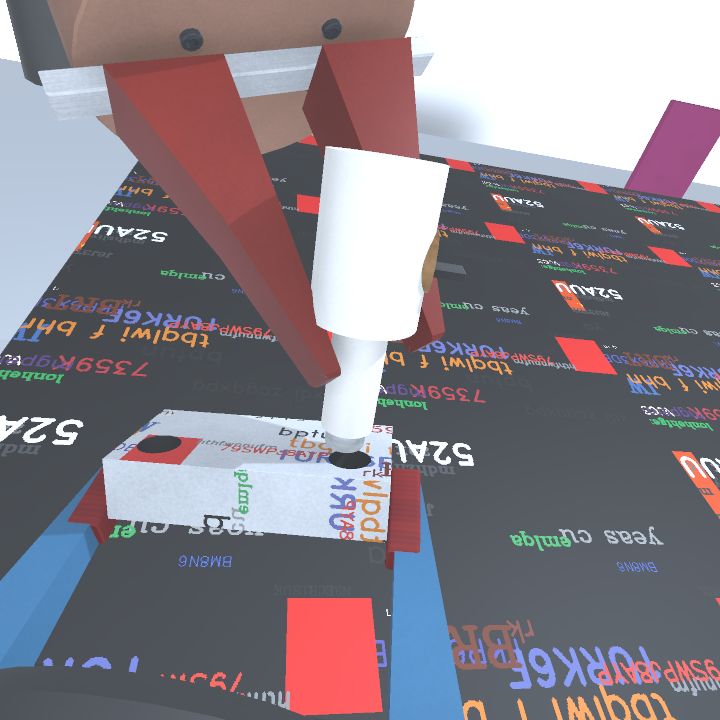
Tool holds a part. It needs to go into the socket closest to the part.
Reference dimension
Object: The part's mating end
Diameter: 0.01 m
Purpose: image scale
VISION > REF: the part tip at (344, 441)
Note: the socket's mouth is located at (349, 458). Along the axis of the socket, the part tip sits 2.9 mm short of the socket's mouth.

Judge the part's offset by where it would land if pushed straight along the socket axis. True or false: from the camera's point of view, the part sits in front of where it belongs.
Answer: False
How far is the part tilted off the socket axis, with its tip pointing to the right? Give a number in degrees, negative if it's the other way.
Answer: -5
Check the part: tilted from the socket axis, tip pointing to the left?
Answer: yes
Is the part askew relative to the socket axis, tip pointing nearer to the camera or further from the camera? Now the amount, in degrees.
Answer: further, 9°
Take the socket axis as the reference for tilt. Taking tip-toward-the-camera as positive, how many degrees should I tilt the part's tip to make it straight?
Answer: 9 degrees
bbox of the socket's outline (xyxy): [328, 449, 371, 469]
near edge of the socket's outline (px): (349, 469)
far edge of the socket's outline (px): (350, 449)
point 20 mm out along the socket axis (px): (353, 382)
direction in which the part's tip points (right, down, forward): [-0.14, 0.90, 0.41]
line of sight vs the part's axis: 56°
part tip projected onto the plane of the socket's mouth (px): (343, 452)
